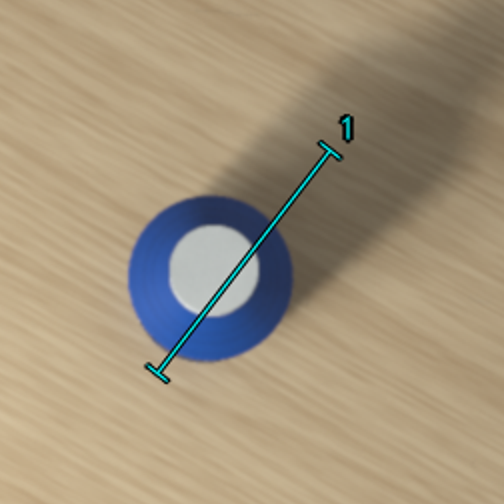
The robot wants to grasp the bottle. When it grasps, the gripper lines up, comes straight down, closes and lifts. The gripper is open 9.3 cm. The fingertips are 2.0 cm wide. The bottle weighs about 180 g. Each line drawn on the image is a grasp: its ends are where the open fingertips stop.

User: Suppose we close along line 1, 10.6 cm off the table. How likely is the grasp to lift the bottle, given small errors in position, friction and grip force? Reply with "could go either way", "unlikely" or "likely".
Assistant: likely
